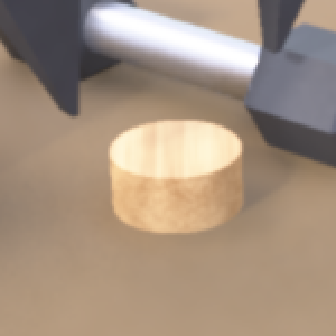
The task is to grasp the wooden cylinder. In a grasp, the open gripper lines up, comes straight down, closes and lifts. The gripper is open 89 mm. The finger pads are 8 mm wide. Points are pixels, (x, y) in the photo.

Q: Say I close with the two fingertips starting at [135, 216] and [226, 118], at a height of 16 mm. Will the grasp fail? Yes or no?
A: No
